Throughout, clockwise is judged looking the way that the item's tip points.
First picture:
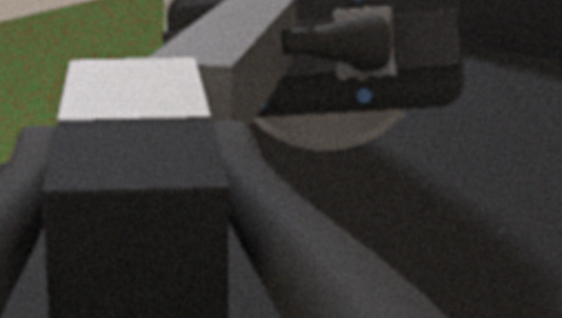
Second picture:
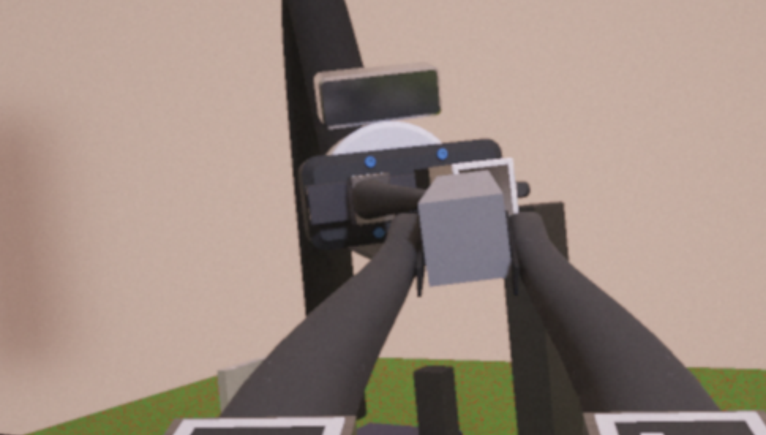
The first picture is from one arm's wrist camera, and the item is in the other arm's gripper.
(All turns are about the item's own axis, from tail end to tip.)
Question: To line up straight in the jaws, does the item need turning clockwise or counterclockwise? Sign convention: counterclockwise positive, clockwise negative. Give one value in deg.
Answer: -6
